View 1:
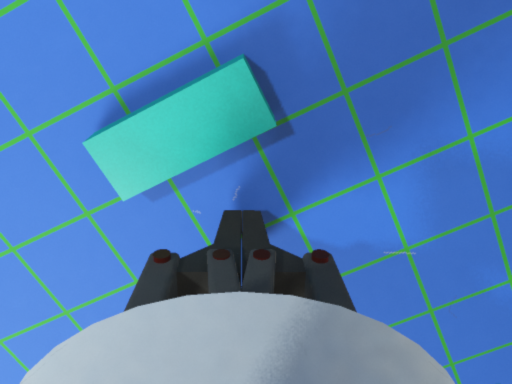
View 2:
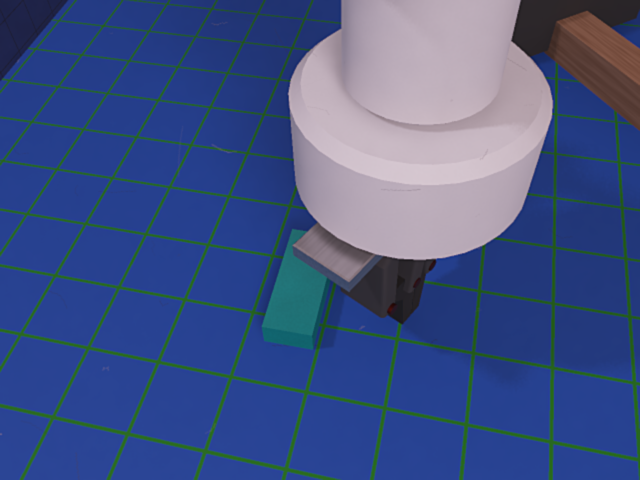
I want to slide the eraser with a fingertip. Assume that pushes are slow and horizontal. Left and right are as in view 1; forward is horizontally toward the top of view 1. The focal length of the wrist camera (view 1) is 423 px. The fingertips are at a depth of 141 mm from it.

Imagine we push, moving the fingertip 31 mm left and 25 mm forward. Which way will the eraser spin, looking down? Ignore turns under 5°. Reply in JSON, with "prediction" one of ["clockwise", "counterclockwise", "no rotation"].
{"prediction": "clockwise"}

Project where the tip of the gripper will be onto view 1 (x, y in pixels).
(139, 162)

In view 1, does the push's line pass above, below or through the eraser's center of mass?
Below it
